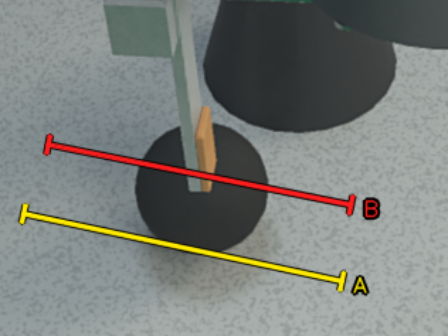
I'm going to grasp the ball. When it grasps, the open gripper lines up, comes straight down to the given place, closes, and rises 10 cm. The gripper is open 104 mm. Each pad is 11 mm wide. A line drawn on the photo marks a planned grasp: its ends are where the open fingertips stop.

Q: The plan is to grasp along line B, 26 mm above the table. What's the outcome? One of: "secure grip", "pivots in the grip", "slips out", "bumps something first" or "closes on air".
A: secure grip
